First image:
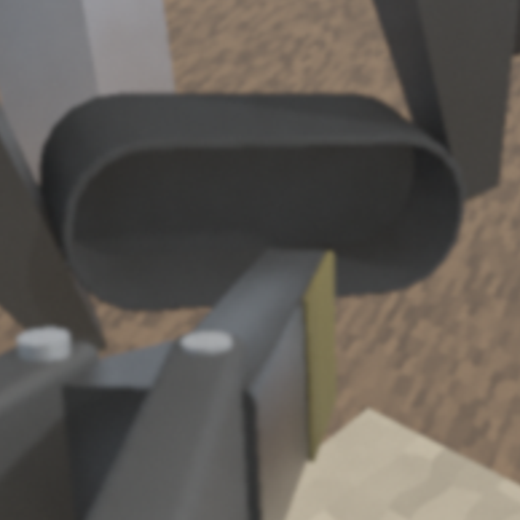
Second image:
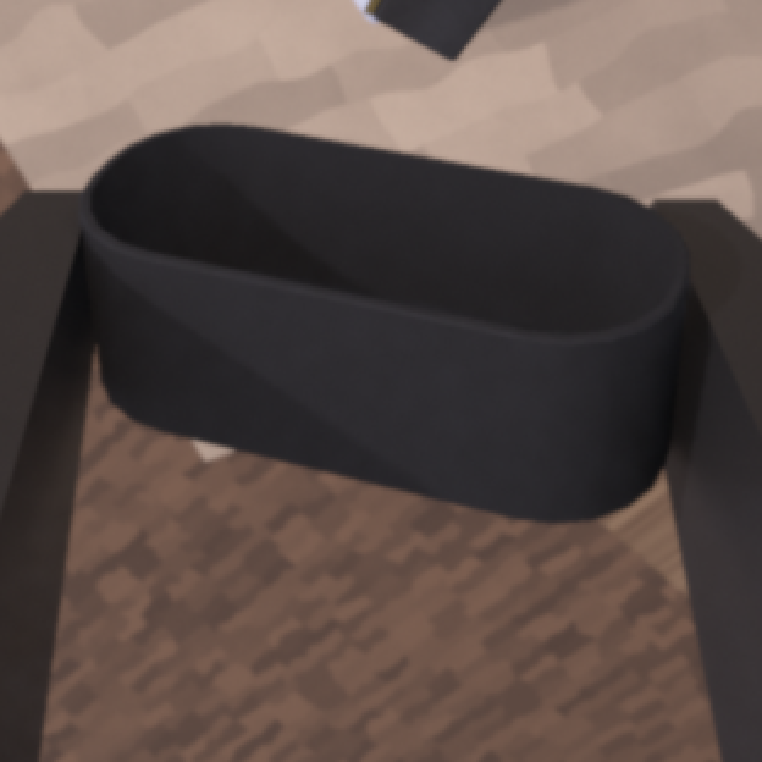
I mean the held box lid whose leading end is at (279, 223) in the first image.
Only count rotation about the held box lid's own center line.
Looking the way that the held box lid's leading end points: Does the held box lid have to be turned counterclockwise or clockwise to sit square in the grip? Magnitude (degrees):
clockwise, 22°
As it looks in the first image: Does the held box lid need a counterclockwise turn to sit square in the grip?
yes
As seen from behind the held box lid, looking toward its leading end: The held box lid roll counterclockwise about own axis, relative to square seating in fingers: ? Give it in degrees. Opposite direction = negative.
22
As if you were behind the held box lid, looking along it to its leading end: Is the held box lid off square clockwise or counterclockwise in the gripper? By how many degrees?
counterclockwise, 22°
